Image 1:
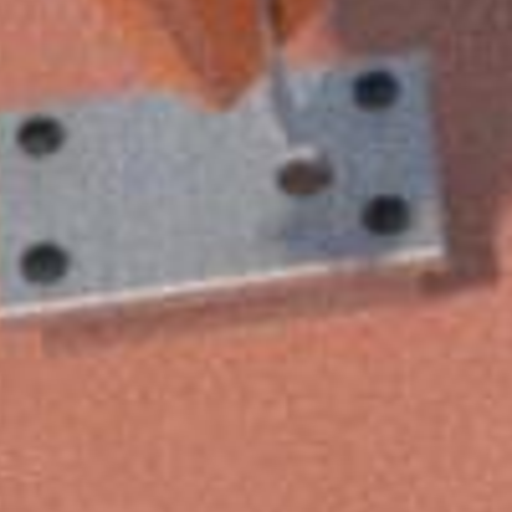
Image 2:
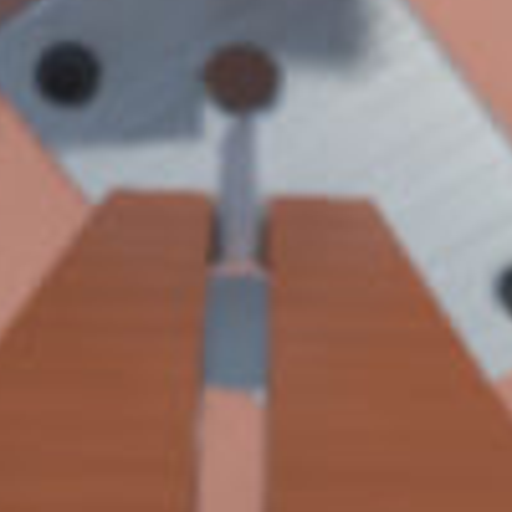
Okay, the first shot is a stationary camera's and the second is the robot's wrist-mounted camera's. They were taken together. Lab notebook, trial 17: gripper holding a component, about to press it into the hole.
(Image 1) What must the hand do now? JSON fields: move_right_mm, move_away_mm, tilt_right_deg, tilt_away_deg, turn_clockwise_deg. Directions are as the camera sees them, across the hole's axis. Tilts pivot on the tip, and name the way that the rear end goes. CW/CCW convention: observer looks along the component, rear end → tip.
{"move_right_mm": 0.7, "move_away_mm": -0.1, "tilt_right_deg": 0, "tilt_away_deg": 0, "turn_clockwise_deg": 0}
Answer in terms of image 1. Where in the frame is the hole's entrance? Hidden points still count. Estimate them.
(303, 172)
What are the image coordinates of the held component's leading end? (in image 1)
(290, 152)
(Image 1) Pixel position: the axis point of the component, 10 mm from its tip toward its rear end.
(270, 83)
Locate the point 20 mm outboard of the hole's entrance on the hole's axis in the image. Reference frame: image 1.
(262, 32)
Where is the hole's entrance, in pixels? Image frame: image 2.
(239, 84)
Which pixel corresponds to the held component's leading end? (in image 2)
(244, 111)
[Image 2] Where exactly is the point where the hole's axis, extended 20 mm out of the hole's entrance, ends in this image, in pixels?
(234, 229)
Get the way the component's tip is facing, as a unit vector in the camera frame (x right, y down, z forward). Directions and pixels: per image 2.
[0.04, -0.30, 0.95]
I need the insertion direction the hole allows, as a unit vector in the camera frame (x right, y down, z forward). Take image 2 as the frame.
[0.04, -0.30, 0.95]
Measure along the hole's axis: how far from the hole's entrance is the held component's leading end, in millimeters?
3.0 mm
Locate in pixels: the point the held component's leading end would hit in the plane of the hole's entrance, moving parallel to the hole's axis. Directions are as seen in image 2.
(245, 92)
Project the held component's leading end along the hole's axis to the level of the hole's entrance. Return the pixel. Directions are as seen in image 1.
(296, 172)
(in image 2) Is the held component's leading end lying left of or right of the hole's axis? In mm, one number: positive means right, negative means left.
+0.4
